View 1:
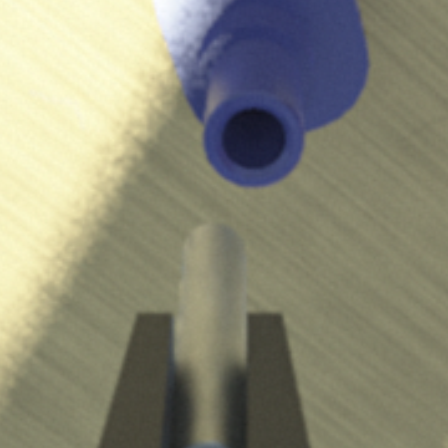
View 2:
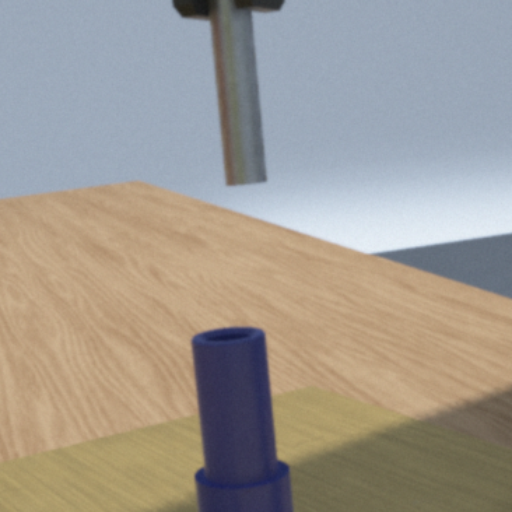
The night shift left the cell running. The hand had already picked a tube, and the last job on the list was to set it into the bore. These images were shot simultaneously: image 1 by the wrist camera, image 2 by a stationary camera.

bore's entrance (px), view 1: (253, 141)
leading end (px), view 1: (214, 251)
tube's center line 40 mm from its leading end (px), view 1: (208, 436)
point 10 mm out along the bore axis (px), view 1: (253, 167)
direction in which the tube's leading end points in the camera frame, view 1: [0.00, -0.48, 0.88]
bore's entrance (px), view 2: (227, 334)
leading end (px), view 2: (246, 183)
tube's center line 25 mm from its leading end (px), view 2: (232, 36)
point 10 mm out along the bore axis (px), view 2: (222, 278)
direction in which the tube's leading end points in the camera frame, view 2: [0.11, 0.98, 0.15]
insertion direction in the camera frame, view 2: [0.12, 0.97, 0.21]
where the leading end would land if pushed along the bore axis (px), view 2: (260, 327)
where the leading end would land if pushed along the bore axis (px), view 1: (220, 176)

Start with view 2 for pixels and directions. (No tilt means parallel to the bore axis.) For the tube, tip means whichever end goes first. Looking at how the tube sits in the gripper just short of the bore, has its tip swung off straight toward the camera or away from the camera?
Its tip has swung 3° toward the camera.

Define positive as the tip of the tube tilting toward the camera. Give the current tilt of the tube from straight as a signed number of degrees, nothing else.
3

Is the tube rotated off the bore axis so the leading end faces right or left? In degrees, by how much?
0°

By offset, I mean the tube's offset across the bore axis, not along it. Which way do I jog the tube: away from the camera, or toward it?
toward

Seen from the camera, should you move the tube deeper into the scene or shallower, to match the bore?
Shallower

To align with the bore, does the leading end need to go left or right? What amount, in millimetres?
left, 6 mm

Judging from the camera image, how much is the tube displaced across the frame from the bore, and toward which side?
6 mm toward the right
